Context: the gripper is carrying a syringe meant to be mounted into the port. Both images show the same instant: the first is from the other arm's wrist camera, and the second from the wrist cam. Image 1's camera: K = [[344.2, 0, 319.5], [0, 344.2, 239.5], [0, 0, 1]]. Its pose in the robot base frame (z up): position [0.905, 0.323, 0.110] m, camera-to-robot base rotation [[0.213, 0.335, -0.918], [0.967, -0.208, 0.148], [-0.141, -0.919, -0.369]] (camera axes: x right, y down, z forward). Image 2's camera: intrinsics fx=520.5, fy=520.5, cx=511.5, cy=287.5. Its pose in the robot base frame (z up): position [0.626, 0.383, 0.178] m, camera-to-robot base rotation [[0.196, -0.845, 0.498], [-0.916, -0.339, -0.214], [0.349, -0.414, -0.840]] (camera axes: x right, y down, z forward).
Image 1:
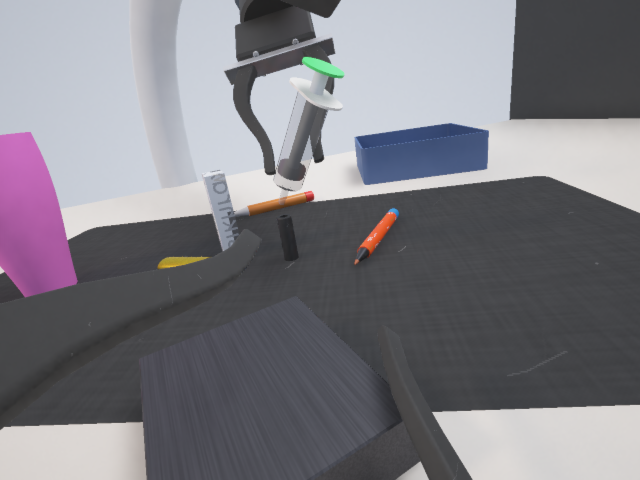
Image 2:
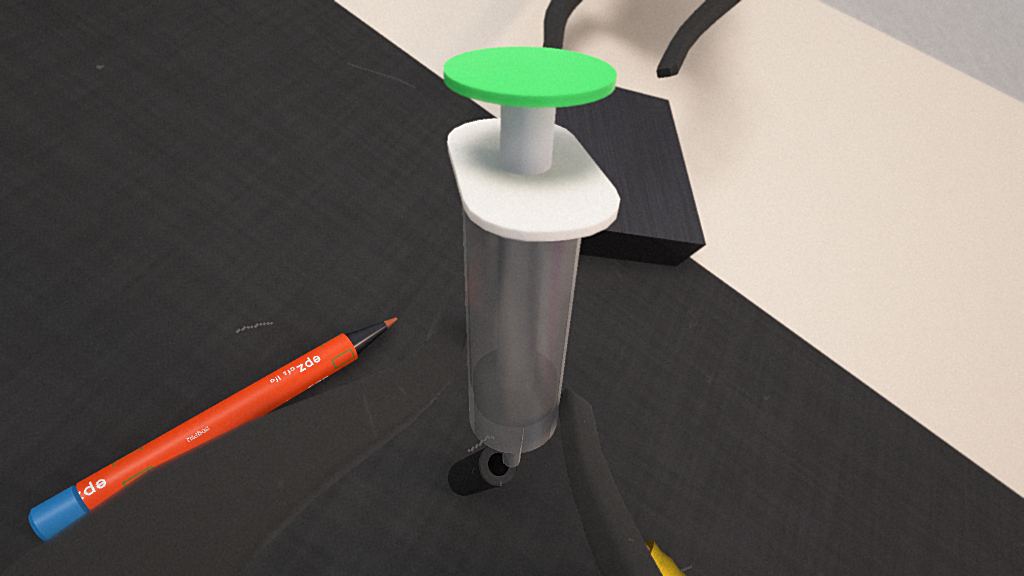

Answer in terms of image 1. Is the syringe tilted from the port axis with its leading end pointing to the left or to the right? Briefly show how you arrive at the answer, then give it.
Leading end at [281, 203]
50 mm back along its center line: [300, 142]
If it were straight, that would be at [268, 133]
The difference has a component of 29.4 px to the right
At about 1.49 px/mm, that's 29.4 / 1.49 = 19.7 mm
Its rear end leans asin(19.7 / 50) = 23° that way, so its leading end points to the left
Final answer: left
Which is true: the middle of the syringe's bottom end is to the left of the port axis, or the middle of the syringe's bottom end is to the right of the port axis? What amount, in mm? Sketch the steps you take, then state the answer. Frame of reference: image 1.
Leading end at [281, 203], port at [283, 216]
Gap along the axis ≈ 10.2 mm
Pushed straight in, it lands at [283, 216]
Its miss has a component of 0.0 px to the right
Scale that way ≈ 1.33 px/mm
Offset = 0.0 / 1.33 = 0.0 mm
Final answer: 0.0 mm
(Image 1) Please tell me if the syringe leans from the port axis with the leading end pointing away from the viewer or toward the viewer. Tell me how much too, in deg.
22 deg away
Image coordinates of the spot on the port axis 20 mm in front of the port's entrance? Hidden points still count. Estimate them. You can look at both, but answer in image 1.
[278, 190]
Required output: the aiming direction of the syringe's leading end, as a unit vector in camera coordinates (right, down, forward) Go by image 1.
[-0.32, 0.74, 0.60]
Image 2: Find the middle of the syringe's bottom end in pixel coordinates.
[511, 459]
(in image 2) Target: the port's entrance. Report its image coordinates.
[498, 464]
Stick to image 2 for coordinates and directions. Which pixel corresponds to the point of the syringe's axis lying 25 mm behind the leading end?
[514, 396]
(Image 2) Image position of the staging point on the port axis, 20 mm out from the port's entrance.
[525, 453]
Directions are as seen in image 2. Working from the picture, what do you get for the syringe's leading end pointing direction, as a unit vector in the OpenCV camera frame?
[-0.03, 0.79, 0.61]
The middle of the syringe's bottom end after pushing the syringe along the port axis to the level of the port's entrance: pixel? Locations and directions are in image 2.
[498, 464]
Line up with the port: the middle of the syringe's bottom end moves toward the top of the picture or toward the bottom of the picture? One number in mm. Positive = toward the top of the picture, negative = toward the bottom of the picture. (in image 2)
0.1
